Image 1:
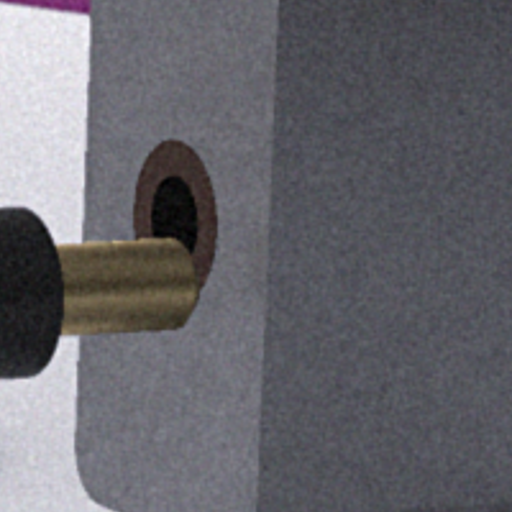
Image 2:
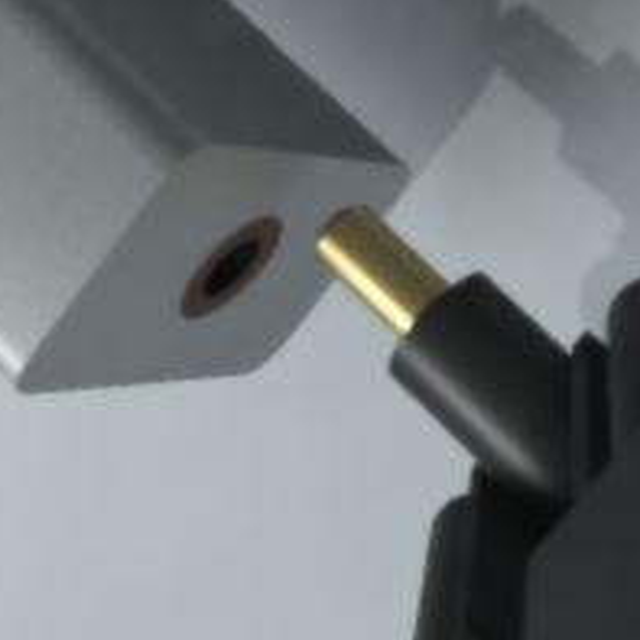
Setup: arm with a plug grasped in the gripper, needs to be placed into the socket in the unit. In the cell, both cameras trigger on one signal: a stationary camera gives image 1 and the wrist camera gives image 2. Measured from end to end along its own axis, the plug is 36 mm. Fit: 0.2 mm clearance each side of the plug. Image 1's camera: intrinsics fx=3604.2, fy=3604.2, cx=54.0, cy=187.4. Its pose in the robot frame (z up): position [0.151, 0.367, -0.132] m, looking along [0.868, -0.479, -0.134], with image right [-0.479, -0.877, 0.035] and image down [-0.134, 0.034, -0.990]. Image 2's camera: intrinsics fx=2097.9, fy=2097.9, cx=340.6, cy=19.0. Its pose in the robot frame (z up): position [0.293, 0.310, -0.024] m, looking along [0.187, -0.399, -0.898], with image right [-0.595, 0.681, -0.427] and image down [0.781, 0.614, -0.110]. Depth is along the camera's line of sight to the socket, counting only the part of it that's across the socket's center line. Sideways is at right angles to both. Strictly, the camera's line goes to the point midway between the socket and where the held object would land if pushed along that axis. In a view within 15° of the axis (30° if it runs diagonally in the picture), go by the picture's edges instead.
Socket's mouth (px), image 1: (174, 221)
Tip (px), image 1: (183, 283)
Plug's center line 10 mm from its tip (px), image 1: (37, 291)
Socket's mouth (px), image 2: (231, 267)
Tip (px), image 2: (335, 225)
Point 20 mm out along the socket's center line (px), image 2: (416, 453)
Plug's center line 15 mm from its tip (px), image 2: (476, 361)
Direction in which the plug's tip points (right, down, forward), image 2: [-0.68, -0.61, 0.40]
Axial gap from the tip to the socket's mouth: 0.0035 m
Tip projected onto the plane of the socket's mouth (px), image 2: (303, 195)
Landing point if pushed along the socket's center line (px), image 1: (233, 281)
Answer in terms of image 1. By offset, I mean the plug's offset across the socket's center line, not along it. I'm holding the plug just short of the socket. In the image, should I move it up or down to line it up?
up
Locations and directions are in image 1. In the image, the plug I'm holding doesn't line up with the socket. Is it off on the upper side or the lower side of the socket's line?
lower
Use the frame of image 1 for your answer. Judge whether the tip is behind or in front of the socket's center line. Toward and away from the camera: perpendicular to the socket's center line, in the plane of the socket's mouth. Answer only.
In front
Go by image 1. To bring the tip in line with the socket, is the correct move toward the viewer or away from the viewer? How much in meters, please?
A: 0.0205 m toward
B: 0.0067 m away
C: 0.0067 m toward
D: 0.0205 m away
B
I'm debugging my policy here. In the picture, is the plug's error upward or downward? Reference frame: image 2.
Upward
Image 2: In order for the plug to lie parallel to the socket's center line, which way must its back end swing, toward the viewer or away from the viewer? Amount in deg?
0.0°
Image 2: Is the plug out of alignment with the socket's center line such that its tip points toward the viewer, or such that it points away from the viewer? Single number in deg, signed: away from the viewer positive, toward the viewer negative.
0.0
